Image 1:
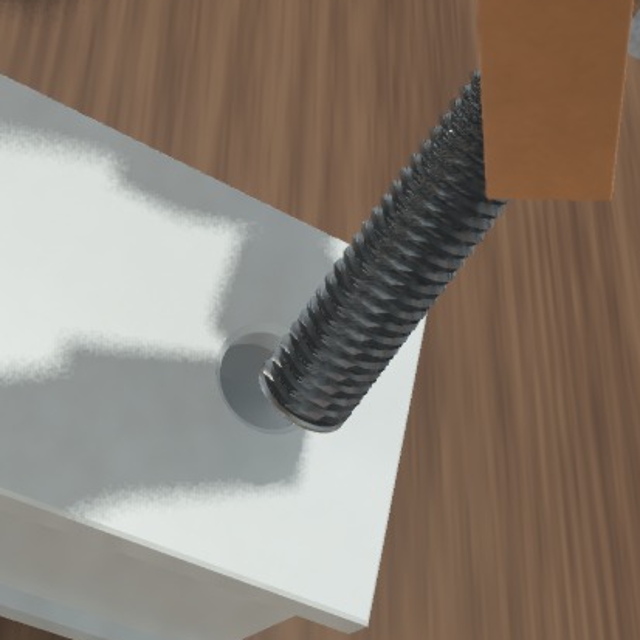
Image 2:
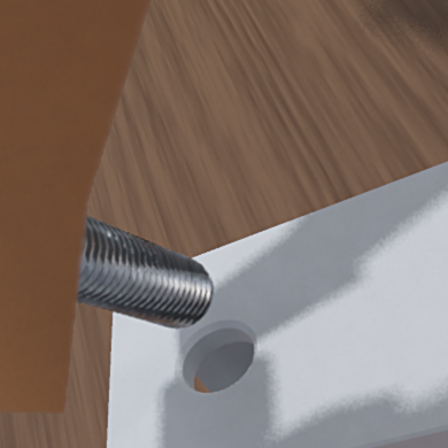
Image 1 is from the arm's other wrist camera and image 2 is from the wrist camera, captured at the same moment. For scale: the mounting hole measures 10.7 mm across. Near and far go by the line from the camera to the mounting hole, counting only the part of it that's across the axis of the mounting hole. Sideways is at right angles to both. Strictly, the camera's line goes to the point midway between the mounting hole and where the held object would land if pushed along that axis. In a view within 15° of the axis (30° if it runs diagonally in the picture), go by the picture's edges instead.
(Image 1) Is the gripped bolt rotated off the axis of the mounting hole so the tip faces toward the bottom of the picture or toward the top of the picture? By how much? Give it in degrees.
15 degrees down
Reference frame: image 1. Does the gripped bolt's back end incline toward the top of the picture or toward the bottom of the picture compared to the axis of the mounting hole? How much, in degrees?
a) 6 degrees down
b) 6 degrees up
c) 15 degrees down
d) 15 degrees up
d
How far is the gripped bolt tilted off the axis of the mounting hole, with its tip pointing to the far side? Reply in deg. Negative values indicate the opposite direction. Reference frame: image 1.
-24
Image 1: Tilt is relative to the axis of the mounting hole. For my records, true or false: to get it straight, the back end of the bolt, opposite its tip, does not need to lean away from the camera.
True
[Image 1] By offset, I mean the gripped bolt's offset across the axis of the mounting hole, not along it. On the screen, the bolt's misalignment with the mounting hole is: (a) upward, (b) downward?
(b) downward
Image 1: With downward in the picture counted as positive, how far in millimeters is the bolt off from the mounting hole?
+3 mm
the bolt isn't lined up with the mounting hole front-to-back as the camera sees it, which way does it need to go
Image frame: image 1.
back, away from the camera
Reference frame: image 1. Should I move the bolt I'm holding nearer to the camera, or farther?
I should move it farther.
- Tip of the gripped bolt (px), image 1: [301, 397]
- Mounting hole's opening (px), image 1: [270, 377]
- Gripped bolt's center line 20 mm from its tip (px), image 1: [413, 243]
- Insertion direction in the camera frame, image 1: [-0.55, 0.48, 0.68]
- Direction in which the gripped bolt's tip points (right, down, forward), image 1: [-0.56, 0.78, 0.29]
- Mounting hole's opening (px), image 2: [214, 356]
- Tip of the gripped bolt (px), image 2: [180, 293]
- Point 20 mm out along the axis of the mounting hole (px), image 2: [141, 270]
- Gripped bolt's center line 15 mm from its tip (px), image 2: [129, 275]
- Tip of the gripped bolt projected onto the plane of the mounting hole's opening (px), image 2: [209, 328]
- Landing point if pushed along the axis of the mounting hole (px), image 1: [263, 425]
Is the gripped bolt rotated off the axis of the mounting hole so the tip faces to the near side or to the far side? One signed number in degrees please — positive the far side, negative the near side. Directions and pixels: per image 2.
25
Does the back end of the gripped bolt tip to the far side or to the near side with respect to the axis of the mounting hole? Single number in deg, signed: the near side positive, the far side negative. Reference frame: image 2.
25
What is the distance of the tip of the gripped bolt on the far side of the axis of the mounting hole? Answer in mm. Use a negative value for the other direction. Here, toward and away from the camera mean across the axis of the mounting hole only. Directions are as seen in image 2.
5
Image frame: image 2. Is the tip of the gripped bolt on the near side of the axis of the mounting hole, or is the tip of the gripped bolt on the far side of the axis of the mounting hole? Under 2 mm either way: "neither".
Far side
